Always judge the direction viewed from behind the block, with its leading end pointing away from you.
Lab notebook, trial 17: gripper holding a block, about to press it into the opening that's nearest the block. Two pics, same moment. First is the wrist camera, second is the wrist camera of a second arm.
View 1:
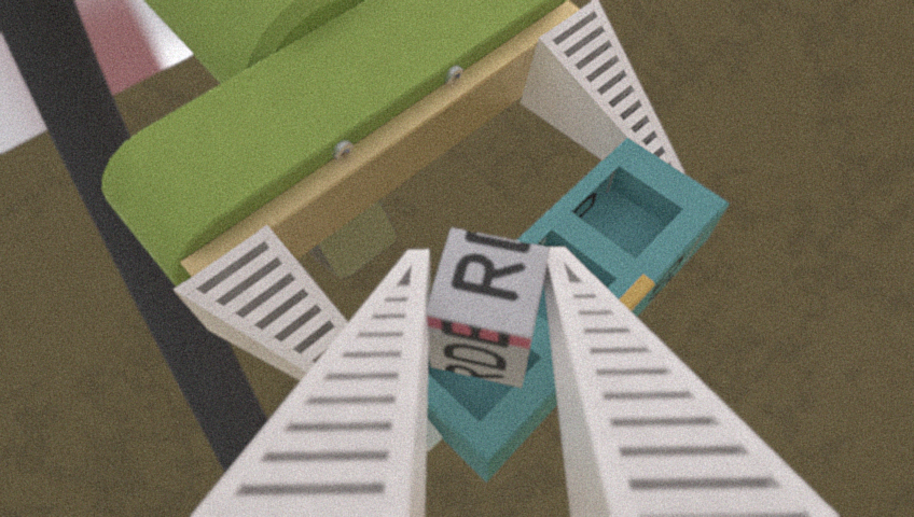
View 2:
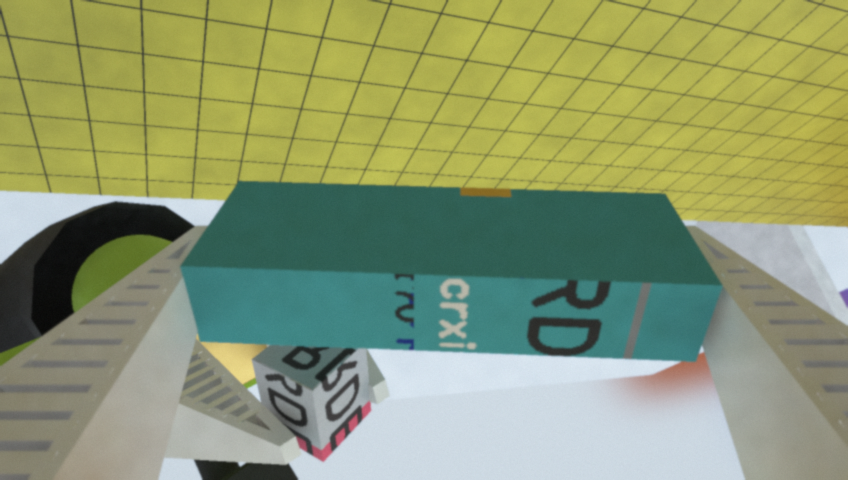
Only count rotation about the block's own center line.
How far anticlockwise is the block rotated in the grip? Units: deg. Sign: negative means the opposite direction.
-15
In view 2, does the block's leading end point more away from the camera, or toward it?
Toward
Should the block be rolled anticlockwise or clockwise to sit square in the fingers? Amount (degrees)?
15 deg anticlockwise
